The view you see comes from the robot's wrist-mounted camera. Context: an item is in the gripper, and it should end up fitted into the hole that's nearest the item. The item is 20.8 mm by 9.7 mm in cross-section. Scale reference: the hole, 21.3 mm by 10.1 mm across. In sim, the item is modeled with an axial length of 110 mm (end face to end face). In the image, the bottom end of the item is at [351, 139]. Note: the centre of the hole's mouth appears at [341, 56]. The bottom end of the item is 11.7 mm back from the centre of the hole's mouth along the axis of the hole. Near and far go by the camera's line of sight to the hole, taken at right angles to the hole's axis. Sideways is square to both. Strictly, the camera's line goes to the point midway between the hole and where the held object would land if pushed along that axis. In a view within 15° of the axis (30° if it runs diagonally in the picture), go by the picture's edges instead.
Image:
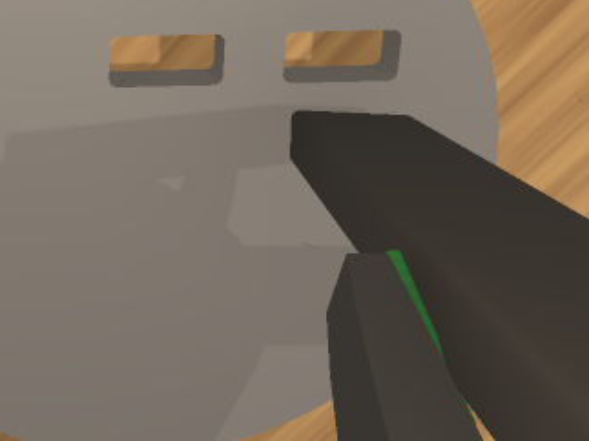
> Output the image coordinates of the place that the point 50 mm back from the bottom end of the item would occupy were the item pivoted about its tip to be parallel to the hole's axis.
[500, 323]

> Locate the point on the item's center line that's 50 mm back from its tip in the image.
[443, 218]

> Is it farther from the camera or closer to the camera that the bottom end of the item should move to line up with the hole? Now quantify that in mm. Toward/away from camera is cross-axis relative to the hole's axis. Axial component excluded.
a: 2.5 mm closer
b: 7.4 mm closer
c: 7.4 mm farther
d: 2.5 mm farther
b

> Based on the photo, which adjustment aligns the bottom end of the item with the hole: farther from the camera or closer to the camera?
Closer

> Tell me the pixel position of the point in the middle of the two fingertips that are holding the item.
[503, 277]

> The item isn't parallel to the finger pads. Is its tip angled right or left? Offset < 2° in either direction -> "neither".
Right

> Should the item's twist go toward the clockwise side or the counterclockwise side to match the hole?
counterclockwise

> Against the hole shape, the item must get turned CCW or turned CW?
CCW

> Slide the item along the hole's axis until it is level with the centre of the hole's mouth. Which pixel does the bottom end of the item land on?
[329, 111]

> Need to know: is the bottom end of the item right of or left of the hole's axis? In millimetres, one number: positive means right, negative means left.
-8.4

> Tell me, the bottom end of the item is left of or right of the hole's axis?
Left

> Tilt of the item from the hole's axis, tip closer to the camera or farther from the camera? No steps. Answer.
Farther
